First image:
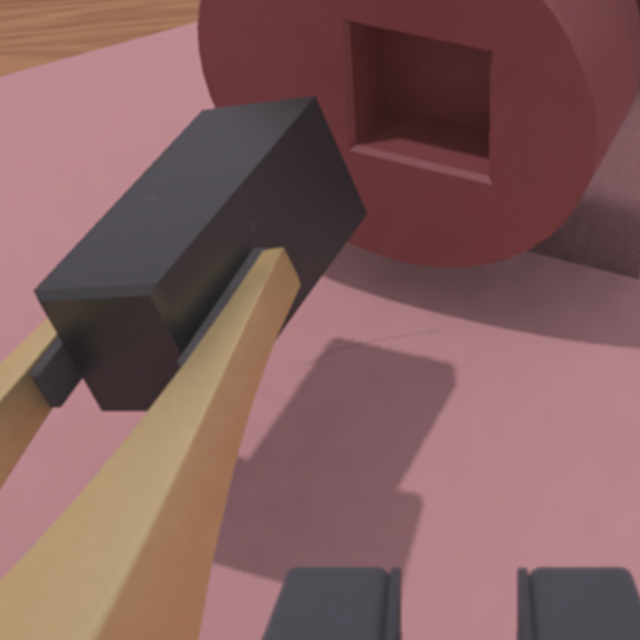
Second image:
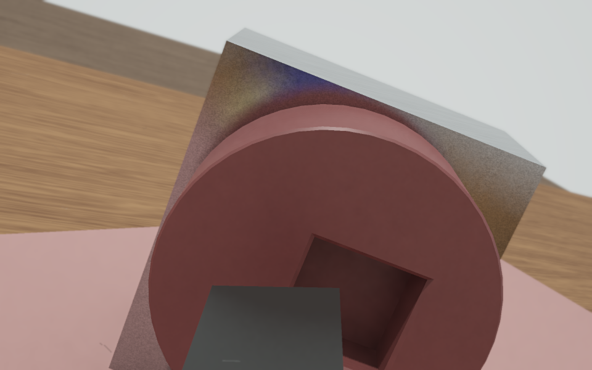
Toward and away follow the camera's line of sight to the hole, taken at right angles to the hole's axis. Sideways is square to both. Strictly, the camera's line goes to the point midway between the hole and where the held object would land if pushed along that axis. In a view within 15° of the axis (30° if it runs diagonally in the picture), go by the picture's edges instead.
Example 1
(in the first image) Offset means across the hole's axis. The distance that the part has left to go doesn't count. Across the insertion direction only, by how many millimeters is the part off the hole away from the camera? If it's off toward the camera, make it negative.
+10 mm

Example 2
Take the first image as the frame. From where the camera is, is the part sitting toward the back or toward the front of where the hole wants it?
back

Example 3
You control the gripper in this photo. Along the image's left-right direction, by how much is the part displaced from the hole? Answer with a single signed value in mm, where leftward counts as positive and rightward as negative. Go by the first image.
+12 mm

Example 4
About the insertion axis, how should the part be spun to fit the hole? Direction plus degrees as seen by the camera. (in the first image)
CW 21°

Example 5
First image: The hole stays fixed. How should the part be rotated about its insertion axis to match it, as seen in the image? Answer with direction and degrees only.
clockwise 21 degrees
